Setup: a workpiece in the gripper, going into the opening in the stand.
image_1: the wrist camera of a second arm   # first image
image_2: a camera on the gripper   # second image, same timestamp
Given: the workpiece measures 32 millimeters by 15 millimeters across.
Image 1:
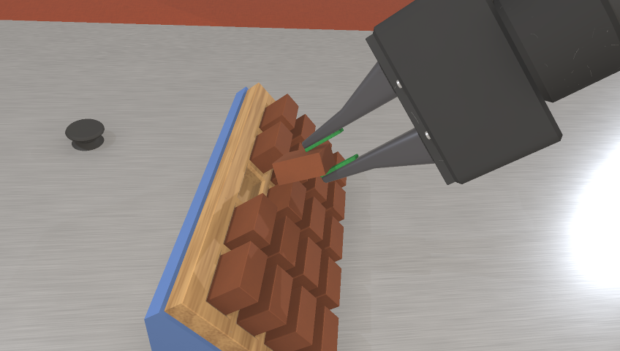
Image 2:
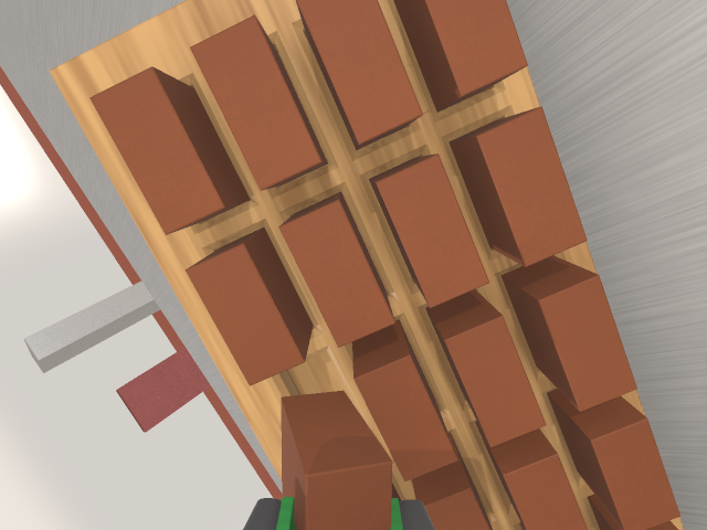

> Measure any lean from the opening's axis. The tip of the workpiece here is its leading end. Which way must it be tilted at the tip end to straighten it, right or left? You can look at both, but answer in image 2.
right

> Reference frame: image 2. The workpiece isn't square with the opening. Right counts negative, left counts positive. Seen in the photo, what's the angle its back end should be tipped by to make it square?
14.6°

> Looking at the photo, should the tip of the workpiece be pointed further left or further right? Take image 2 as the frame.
It should be pointed further right.

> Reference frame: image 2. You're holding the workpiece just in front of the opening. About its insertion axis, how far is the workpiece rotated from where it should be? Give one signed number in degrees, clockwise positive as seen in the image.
+25.7°

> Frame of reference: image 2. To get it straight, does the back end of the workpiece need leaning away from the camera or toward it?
Away from the camera

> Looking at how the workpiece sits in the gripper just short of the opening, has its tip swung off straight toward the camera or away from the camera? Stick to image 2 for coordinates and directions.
Its tip has swung 8.2° away from the camera.

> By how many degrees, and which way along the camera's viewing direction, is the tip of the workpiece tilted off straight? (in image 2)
8.2° away from the camera

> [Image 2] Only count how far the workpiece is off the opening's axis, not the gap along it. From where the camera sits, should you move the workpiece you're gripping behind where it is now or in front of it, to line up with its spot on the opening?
Behind

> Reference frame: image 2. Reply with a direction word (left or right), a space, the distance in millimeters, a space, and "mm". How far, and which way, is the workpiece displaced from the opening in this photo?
left 1.9 mm
